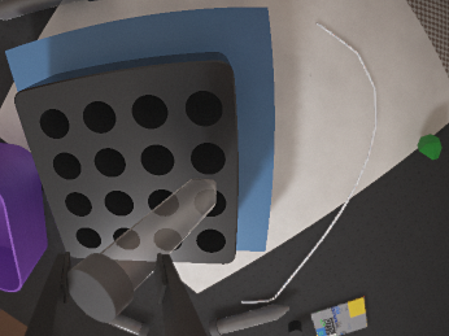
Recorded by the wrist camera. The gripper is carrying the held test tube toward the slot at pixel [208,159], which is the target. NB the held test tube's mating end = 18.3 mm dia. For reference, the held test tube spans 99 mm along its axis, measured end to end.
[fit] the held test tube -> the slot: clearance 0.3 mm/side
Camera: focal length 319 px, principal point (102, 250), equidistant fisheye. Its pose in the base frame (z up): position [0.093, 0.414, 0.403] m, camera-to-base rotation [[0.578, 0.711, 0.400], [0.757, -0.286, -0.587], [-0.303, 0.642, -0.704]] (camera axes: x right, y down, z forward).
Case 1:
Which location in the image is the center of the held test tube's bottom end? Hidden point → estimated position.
(212, 183)
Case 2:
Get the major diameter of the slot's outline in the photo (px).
35 px
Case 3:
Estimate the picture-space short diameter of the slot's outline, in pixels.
32 px
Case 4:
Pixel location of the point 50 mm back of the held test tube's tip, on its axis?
(165, 227)
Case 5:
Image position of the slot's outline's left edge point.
(190, 157)
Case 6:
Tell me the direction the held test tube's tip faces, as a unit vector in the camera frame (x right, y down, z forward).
[0.64, -0.52, 0.57]
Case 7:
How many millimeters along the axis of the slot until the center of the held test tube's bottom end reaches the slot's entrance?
6 mm
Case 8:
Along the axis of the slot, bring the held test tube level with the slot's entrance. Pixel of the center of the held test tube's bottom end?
(212, 178)
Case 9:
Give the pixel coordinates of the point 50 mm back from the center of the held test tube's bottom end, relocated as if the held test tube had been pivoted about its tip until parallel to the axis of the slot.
(208, 241)
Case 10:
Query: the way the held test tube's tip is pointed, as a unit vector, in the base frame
[0.23, 0.30, -0.93]
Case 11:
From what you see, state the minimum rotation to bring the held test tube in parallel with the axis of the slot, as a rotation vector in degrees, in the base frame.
[-17, 13, 0]
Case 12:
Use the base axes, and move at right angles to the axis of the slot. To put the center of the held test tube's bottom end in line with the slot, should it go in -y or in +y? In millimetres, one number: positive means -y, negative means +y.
-3
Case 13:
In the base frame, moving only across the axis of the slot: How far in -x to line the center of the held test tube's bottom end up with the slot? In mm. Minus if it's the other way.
12
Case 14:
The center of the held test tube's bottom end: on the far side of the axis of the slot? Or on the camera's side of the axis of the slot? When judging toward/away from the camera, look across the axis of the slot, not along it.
Far side
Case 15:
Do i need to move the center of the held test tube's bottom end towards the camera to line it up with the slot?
Yes
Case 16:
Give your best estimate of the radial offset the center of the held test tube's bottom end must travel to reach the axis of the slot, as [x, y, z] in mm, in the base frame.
[-11.6, 3.3, 0.0]
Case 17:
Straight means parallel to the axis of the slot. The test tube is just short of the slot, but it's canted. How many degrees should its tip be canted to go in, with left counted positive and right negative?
+22°
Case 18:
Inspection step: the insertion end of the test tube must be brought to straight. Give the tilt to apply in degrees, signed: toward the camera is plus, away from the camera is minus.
3°
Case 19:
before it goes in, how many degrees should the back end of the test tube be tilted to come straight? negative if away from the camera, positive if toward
-3°
